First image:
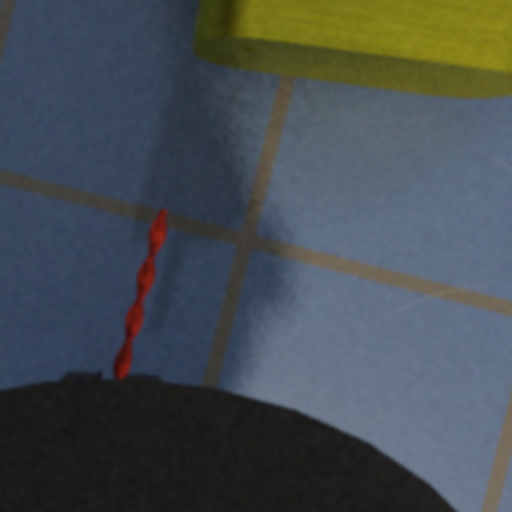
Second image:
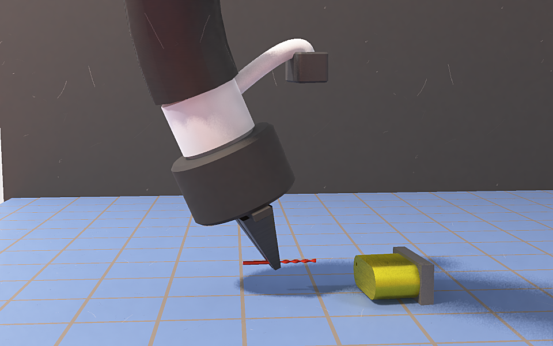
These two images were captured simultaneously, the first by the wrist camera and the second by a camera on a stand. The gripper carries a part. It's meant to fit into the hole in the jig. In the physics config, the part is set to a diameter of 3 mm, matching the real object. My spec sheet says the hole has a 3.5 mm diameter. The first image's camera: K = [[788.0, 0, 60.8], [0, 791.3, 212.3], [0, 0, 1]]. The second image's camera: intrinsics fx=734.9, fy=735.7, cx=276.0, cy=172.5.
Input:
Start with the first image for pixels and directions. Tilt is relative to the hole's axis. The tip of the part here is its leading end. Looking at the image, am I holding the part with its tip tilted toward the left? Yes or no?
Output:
No

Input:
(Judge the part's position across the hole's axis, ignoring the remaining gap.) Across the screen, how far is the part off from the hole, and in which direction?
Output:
10 mm to the left

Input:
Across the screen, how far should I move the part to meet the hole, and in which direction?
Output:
10 mm to the right

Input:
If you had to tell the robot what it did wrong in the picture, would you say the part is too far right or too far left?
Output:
I'd say it's too far left.

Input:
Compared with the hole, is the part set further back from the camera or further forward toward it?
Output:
Further forward

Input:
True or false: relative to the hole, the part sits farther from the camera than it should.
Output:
False
